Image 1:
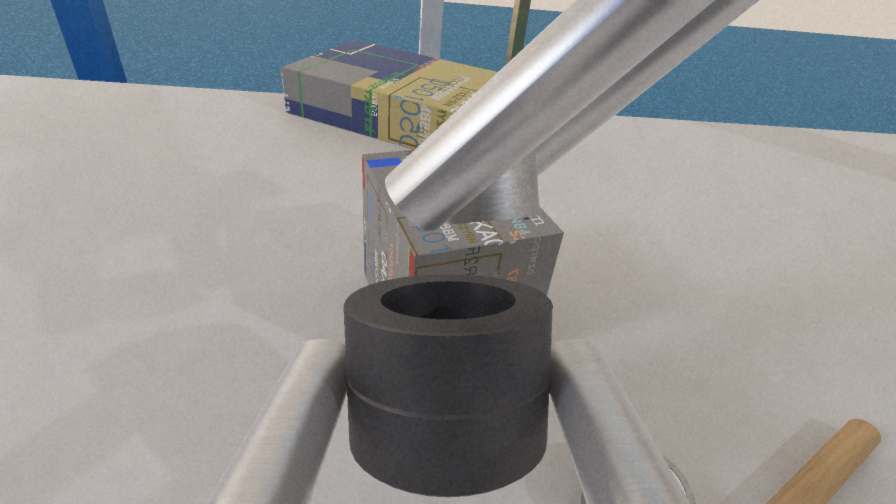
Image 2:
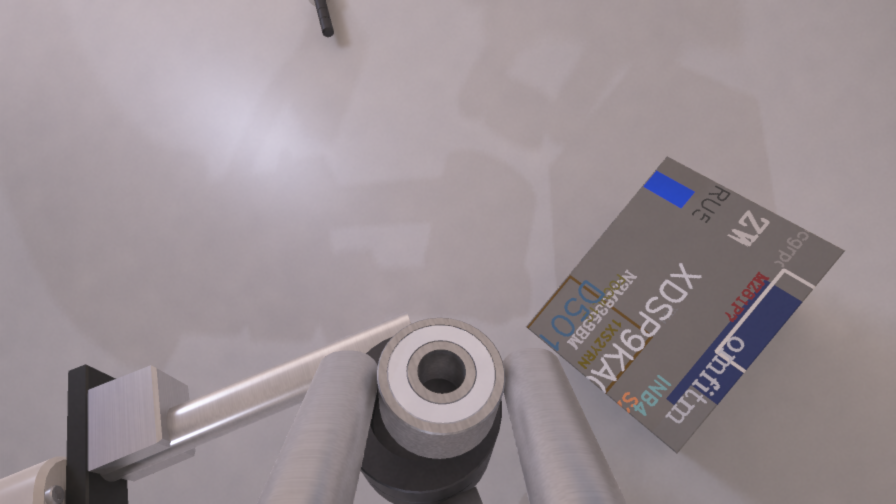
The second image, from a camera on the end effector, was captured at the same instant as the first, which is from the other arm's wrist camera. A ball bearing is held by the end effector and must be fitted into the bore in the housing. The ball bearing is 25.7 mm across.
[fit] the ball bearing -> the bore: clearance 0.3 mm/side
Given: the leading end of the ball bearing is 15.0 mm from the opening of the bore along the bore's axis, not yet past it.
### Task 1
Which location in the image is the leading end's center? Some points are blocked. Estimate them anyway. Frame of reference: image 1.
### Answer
(473, 219)
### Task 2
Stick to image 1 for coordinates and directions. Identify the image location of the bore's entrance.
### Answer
(448, 297)
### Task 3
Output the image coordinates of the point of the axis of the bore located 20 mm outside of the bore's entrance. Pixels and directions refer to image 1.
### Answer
(448, 195)
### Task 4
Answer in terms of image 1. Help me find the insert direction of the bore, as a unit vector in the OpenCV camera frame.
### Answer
[0.00, 0.98, 0.19]
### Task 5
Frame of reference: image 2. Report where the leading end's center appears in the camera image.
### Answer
(438, 398)
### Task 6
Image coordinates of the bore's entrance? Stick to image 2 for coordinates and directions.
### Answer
(420, 404)
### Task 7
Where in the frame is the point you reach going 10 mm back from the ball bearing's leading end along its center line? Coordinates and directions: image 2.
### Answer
(440, 377)
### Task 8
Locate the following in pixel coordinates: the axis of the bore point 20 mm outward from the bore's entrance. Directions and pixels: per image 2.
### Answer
(417, 375)
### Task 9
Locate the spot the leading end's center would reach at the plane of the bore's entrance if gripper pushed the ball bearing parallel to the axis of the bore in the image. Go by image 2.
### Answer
(439, 418)
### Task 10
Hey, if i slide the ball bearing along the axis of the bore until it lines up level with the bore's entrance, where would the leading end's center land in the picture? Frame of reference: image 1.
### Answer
(472, 293)
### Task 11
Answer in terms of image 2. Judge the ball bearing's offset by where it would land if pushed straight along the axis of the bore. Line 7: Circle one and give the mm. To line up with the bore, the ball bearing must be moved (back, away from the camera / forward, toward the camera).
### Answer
Back, away from the camera, 4 mm
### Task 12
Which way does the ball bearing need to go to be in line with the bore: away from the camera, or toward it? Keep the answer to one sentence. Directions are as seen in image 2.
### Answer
It needs to go away from the camera.
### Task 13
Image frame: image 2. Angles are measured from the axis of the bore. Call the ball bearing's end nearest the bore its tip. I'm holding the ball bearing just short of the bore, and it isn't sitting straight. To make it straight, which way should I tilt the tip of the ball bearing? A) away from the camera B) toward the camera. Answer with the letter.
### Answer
A
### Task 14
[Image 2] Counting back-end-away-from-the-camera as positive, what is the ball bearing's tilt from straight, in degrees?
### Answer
6.3 degrees
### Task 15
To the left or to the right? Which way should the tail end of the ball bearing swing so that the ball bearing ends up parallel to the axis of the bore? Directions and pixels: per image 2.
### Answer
left
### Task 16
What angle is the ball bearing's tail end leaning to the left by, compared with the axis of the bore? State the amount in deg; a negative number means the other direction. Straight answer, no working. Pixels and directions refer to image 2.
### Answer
-4.0
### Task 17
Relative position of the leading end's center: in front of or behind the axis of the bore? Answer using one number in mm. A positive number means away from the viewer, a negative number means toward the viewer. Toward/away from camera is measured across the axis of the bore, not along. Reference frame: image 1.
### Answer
3
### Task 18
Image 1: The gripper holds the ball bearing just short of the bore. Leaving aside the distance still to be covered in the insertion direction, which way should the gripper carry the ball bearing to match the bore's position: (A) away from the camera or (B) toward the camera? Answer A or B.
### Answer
B
